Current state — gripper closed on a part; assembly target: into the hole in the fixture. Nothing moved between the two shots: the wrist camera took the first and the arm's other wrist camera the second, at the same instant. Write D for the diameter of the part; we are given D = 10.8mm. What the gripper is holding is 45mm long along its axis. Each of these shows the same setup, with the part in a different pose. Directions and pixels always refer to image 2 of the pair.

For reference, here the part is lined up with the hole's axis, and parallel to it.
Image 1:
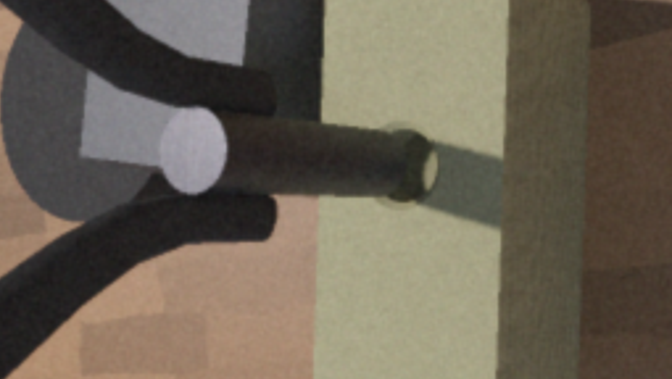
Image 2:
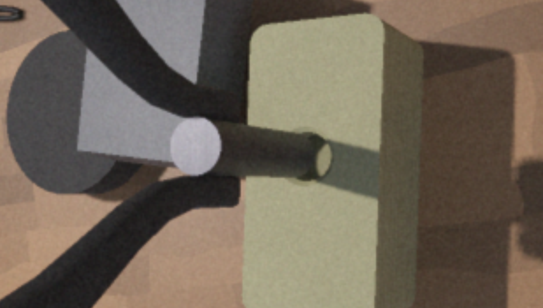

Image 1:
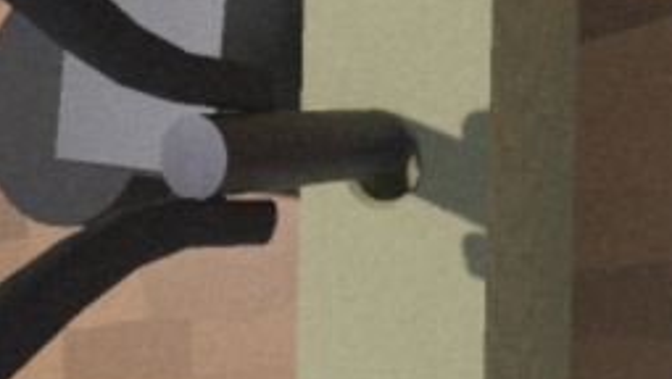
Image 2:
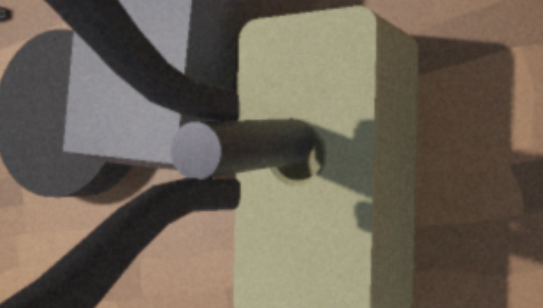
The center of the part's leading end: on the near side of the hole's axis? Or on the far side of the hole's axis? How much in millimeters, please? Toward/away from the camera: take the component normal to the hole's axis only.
Far side, 1.2 mm
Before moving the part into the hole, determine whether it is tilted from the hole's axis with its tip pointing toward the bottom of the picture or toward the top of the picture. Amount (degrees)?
Up, 5°
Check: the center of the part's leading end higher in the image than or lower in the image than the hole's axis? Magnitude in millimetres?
Higher, 3.1 mm
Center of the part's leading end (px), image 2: (292, 141)

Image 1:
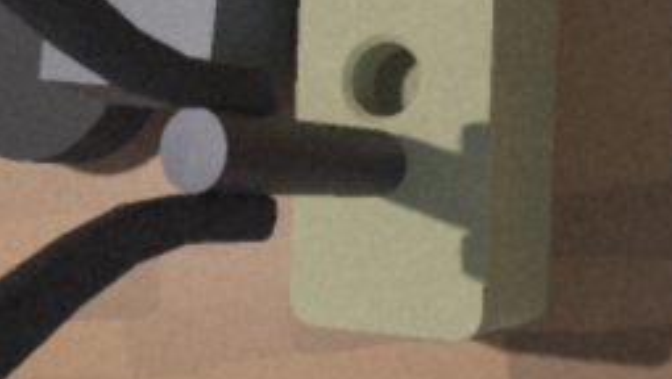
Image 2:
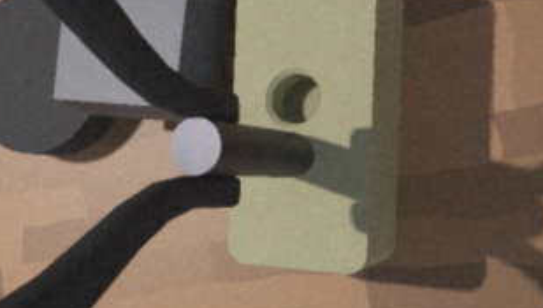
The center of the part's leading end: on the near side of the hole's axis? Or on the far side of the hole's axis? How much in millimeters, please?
Near side, 4.2 mm
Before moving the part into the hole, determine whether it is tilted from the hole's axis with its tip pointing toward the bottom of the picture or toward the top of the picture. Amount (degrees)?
Up, 2°
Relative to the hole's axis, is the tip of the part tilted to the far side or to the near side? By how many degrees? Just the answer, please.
Near side, 5°
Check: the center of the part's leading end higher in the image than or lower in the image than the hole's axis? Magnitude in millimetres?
Lower, 13.2 mm
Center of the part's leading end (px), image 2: (292, 155)
